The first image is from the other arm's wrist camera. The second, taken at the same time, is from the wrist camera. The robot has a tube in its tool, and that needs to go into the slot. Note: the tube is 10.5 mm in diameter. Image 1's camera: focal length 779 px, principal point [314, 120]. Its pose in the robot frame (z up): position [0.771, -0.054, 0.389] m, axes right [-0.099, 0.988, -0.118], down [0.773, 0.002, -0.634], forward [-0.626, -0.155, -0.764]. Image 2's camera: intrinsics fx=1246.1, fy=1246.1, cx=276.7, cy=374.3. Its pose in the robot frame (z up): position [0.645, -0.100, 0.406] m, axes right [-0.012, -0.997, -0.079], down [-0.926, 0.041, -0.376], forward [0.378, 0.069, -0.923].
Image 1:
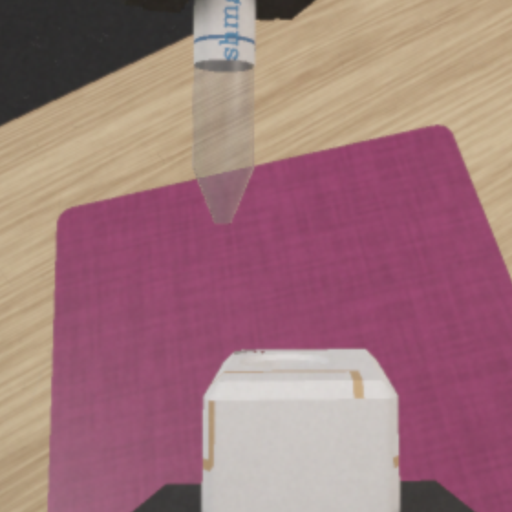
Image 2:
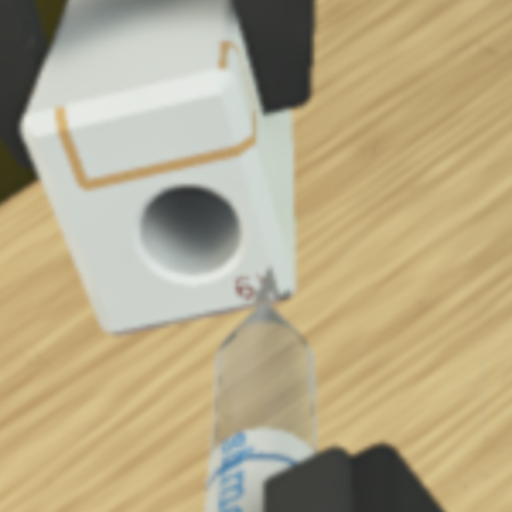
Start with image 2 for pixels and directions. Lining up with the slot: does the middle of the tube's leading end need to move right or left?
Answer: Left

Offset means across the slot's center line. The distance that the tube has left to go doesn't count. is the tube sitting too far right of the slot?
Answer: yes

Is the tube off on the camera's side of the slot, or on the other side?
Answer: the camera's side

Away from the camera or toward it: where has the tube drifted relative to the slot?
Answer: Toward it

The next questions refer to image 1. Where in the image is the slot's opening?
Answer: [284, 360]

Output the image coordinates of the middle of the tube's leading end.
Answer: [222, 223]

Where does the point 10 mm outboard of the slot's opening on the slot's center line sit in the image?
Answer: [284, 298]

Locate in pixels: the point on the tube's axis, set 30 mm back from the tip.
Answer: [224, 48]

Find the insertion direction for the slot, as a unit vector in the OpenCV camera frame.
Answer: [0.01, 0.99, -0.14]

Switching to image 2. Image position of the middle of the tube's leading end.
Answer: [265, 313]

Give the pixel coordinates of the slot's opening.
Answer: [190, 235]

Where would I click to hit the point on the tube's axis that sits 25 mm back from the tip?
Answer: [263, 458]

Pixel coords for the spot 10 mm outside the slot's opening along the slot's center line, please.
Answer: [185, 277]

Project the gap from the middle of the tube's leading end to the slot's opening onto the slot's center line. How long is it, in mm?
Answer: 22 mm

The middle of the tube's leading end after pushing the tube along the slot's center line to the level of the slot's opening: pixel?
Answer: [267, 215]

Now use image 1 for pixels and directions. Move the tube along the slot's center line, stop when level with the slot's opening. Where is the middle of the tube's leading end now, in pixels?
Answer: [221, 361]
